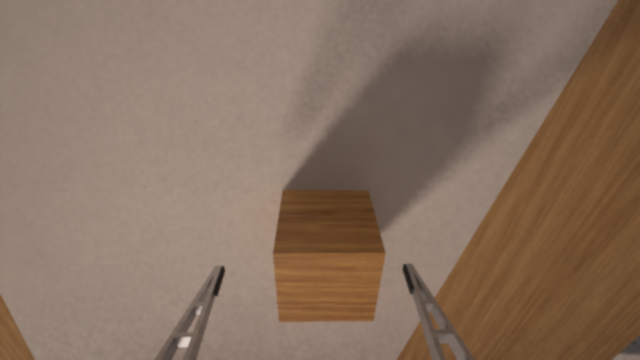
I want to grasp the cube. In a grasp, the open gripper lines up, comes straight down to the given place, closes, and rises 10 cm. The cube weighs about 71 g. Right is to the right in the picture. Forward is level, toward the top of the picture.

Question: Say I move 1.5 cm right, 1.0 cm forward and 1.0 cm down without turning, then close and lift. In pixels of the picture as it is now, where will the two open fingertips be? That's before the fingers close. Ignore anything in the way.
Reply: [256, 239] and [429, 237]

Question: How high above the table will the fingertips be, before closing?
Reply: 2.6 cm

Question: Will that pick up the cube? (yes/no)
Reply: yes

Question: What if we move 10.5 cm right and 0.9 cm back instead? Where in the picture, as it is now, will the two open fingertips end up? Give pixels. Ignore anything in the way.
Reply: [429, 277] and [597, 275]

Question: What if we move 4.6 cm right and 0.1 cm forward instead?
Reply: [316, 265] and [492, 263]

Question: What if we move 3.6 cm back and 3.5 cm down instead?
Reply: [246, 265] and [382, 264]

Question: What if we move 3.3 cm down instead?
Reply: [238, 225] and [388, 224]
